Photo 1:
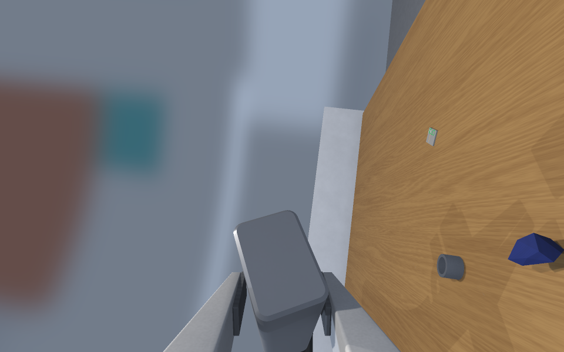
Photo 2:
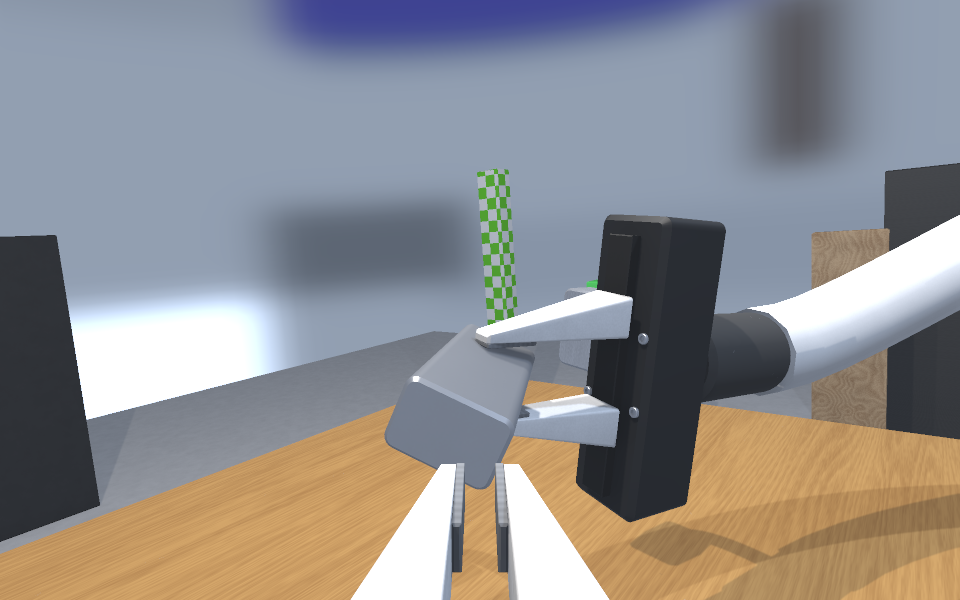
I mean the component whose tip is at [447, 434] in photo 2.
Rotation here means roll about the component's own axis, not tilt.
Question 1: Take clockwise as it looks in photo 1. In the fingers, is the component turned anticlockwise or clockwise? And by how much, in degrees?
anticlockwise, 19 degrees
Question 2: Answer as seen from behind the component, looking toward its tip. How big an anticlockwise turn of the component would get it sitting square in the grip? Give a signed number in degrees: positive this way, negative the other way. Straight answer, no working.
-19
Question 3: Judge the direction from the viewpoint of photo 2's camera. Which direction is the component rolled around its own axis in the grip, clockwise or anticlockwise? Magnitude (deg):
clockwise, 19 degrees
